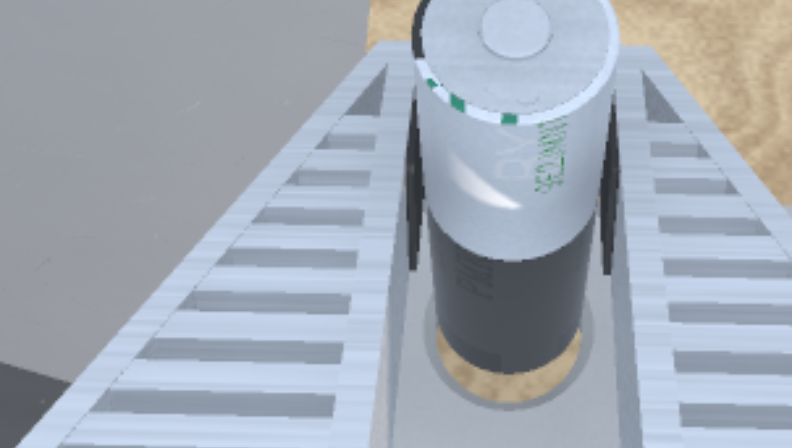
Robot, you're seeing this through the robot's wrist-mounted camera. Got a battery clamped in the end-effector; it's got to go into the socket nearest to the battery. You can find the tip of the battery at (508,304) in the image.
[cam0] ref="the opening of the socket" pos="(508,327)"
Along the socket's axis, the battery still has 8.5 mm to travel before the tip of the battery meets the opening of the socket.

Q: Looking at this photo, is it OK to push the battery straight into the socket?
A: Yes. It's lined up and straight, so push it straight in.
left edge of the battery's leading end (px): (435,302)
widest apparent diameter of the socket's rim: 146 px
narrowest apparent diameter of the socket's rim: 138 px
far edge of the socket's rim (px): (510,259)
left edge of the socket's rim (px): (435,325)
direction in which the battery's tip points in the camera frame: [0.00, 0.55, 0.84]
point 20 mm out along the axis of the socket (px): (509,271)
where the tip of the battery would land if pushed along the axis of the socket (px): (508,326)
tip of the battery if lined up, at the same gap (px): (509,304)
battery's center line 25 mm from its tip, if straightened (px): (510,227)
